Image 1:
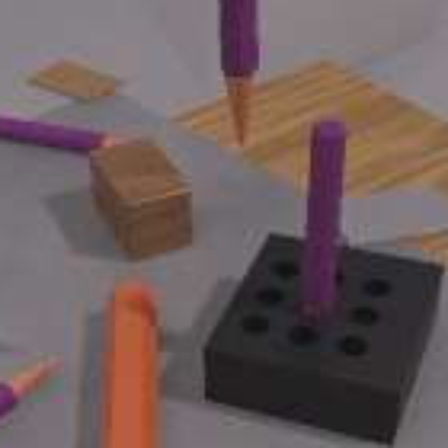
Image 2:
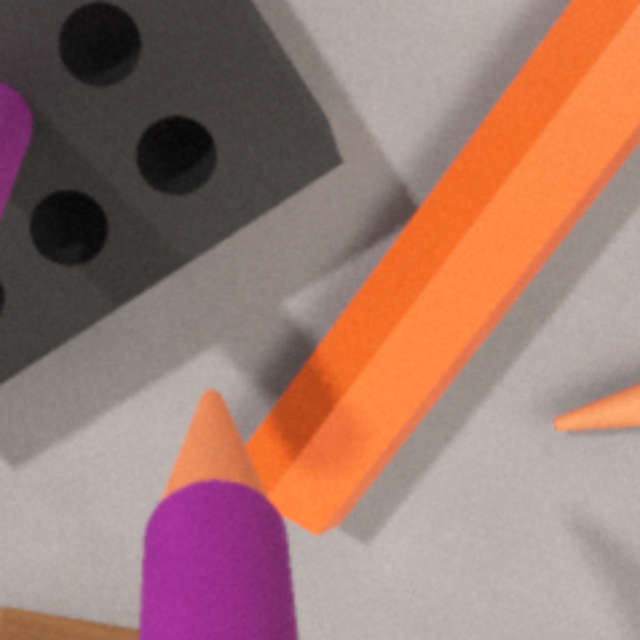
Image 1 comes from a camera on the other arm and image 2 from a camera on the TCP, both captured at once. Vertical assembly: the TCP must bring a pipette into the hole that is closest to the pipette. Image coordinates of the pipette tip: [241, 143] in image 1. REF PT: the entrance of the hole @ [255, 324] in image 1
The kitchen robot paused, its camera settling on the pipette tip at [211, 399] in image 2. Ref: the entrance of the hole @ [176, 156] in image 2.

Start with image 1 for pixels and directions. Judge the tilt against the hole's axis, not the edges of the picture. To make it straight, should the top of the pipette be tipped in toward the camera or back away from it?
It should be tipped 2 degrees in toward the camera.
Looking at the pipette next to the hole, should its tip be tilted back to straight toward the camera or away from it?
Its tip should be tilted back away from the camera.
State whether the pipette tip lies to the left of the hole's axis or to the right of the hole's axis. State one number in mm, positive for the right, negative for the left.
-5.0
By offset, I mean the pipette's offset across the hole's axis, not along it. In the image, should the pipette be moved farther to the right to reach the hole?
Yes
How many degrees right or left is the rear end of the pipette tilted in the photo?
2° left.
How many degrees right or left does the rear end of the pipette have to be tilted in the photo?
2° right.
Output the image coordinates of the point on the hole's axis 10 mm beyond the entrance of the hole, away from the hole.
[256, 301]
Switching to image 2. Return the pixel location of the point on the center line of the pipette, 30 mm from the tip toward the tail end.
[216, 589]
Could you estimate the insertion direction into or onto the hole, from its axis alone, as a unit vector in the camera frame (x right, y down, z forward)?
[0.04, -0.43, 0.90]
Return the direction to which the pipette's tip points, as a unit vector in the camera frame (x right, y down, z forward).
[0.04, -0.48, 0.88]
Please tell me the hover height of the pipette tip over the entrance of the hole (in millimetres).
68.7 mm
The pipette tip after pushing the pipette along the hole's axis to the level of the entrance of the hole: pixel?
[203, 184]
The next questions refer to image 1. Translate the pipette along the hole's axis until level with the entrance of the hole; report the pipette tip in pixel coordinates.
[241, 323]
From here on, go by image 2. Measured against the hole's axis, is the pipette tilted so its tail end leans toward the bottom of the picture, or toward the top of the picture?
Down
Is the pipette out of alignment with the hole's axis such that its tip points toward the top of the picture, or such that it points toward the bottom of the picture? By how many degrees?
Up, 3 deg
